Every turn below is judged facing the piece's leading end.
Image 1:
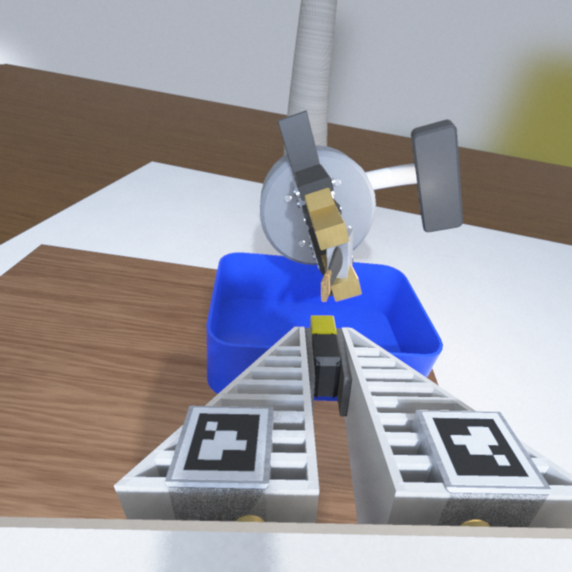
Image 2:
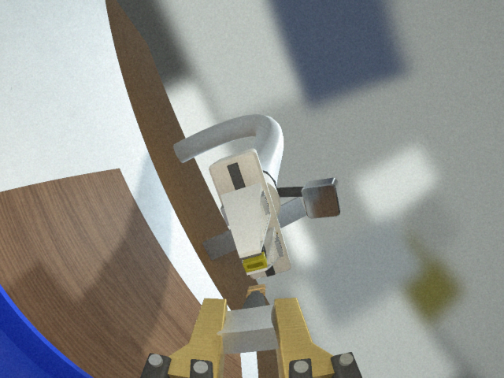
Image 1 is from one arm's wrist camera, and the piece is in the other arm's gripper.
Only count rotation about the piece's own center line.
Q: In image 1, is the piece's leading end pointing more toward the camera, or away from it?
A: toward
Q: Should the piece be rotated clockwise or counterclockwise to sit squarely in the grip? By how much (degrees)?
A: 13° counterclockwise
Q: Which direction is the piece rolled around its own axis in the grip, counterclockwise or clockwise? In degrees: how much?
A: 13° clockwise
